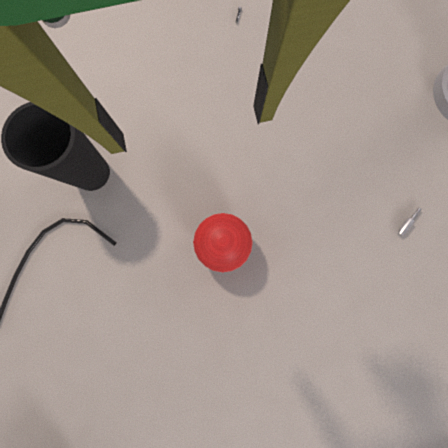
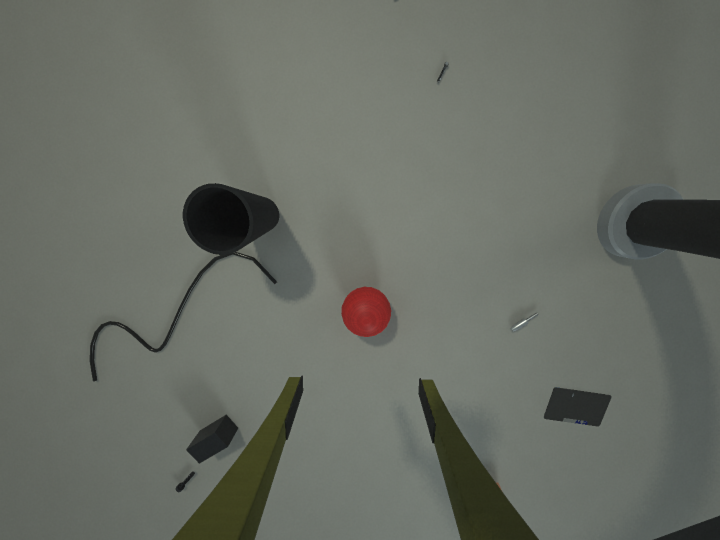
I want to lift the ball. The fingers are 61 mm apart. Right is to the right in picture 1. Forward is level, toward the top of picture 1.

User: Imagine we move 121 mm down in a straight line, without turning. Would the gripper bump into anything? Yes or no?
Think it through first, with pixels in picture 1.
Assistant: Path of the gripper's tip: (190, 128) to (205, 189)
Height above the table: 234 mm to 112 mm
Nothing is in the way.
Answer: No
